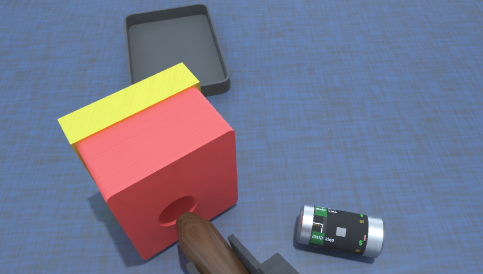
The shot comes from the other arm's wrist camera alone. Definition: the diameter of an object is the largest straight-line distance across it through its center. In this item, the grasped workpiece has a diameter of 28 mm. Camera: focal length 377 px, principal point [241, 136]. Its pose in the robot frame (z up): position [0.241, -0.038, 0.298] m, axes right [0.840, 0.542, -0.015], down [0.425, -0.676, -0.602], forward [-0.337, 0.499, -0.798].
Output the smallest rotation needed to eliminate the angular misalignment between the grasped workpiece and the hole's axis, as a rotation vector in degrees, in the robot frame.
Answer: [0, 1, -2]
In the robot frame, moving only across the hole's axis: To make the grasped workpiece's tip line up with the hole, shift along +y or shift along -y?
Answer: -y
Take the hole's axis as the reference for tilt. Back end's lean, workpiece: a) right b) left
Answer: a
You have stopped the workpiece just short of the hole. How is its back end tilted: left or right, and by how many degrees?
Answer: Right, 2.4°
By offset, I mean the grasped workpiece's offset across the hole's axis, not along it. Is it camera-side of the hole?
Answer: No.
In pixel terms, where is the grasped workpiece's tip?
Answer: [183, 218]
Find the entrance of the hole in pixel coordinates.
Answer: [178, 211]
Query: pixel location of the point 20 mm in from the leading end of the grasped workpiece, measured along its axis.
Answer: [198, 238]
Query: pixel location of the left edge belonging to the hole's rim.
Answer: [161, 222]
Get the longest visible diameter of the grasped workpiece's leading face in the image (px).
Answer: 19
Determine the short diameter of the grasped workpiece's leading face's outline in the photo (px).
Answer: 8
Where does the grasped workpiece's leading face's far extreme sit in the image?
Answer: [186, 221]
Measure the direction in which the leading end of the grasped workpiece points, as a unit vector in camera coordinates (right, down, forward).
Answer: [-0.60, -0.62, 0.50]
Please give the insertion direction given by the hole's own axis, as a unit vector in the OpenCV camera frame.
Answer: [-0.57, -0.65, 0.50]
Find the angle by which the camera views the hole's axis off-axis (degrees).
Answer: 63.0
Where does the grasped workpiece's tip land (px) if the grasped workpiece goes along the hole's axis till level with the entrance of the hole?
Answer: [181, 215]
